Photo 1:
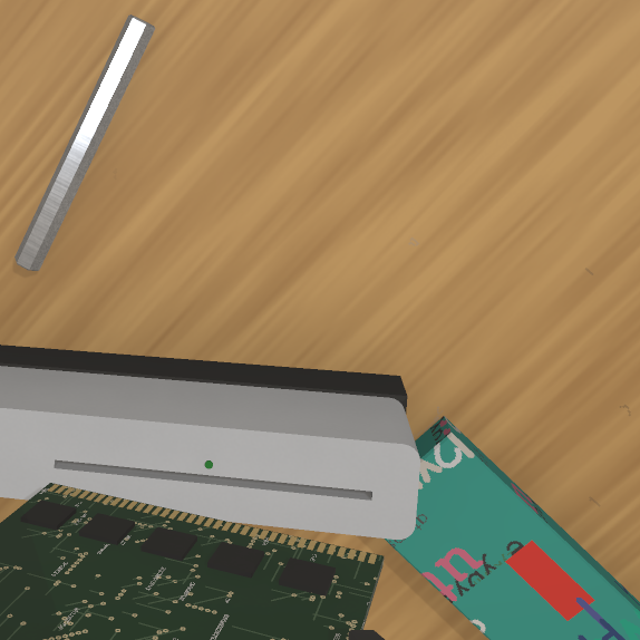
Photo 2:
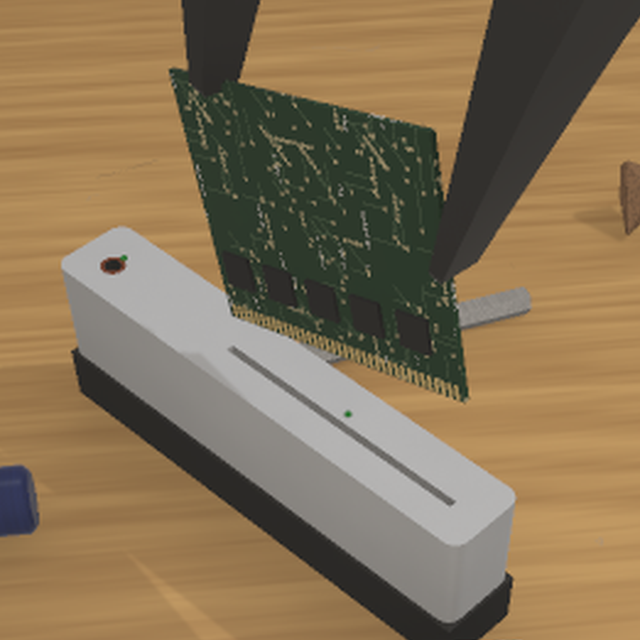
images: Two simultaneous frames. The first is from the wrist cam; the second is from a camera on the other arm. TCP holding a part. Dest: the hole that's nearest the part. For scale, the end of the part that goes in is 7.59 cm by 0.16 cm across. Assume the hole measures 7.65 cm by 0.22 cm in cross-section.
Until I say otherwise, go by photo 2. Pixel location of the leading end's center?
x=343, y=355

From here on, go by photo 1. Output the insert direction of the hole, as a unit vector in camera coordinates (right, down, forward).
[0.16, -0.15, 0.97]

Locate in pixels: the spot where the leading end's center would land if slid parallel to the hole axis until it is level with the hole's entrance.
x=213, y=474

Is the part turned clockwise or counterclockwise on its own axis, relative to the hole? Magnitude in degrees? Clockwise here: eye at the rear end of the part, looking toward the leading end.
Counterclockwise, 1°

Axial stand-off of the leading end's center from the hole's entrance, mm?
20.8 mm

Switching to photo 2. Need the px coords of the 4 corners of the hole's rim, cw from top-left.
x=229, y=351, x=235, y=347, x=453, y=499, x=446, y=504

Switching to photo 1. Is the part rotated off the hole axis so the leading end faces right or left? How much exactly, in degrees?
Right, 14°

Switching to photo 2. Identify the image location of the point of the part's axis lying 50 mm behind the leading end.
x=300, y=141

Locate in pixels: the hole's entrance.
x=337, y=422

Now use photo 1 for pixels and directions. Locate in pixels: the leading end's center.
x=203, y=519

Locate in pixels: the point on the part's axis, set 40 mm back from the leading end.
x=121, y=625

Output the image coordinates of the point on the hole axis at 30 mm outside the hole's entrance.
x=193, y=547

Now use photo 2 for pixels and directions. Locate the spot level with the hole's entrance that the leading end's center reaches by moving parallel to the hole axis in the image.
x=344, y=422

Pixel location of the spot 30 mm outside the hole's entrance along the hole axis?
x=335, y=325

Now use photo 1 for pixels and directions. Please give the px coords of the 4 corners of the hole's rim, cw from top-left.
x=58, y=460, x=367, y=491, x=367, y=499, x=58, y=468

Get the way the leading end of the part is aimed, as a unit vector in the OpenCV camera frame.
[0.40, -0.12, 0.91]

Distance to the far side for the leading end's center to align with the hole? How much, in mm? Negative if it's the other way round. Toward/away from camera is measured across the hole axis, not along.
1.5

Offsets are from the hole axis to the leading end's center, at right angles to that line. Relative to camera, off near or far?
Near

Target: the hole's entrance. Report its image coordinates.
x=208, y=479

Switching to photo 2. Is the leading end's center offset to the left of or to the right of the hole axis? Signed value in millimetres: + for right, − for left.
1.7

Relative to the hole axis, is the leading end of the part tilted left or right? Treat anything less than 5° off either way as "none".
Right
